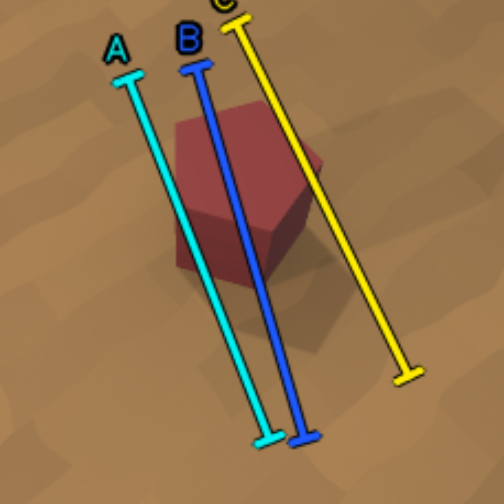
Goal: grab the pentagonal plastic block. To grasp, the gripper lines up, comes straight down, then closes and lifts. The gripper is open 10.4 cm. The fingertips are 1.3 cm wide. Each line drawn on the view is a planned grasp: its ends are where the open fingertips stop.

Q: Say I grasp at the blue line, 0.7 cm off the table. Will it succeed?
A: Yes.
